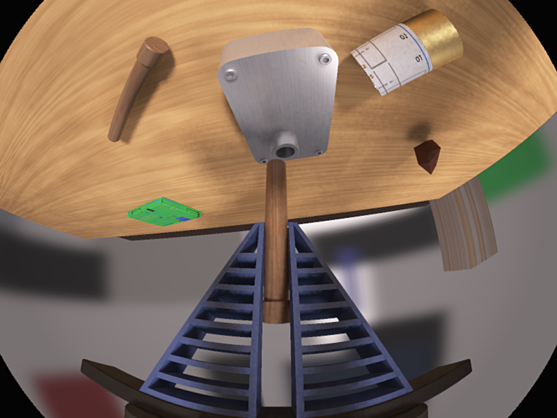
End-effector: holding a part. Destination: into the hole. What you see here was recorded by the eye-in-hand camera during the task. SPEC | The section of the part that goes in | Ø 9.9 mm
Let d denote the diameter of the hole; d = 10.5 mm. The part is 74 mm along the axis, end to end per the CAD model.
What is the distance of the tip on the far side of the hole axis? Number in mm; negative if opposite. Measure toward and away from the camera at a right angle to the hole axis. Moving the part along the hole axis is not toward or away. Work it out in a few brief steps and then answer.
Tip at (276, 163), hole at (285, 152)
Gap along the axis ≈ 7.0 mm
Pushed straight in, it lands at (274, 152)
Its miss has a component of 1.8 px towards the camera
Scale that way ≈ 1.04 px/mm
Offset = 1.8 / 1.04 = 1.7 mm
Final answer: -1.7

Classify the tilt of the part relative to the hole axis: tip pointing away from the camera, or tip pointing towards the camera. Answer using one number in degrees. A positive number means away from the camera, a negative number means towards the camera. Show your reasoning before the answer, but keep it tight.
If it were straight, the part would be seen about 59° from end-on
It's seen about 52° from end-on
Its tail end leans 59 - 52 = 7° towards the camera, so its tip points away from the camera
Final answer: 7

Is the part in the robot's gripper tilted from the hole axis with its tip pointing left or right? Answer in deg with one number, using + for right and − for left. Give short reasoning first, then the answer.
Tip at (276, 163)
50 mm back along its center line: (276, 263)
If it were straight, that would be at (289, 264)
The difference has a component of 11.6 px left
At about 2.38 px/mm, that's 11.6 / 2.38 = 4.9 mm
Its tail end leans asin(4.9 / 50) = 6° that way, so its tip points right
Final answer: 6
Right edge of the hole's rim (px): (295, 151)
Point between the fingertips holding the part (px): (276, 231)
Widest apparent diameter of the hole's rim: 19 px
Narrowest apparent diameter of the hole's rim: 11 px
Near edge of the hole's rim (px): (284, 147)
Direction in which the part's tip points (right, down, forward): [0.00, -0.91, 0.42]
